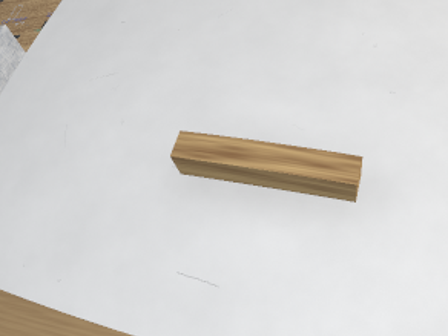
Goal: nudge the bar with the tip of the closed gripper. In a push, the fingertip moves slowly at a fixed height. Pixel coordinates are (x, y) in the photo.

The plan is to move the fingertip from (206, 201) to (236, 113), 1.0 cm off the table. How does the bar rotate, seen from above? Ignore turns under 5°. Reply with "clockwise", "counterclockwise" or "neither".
clockwise
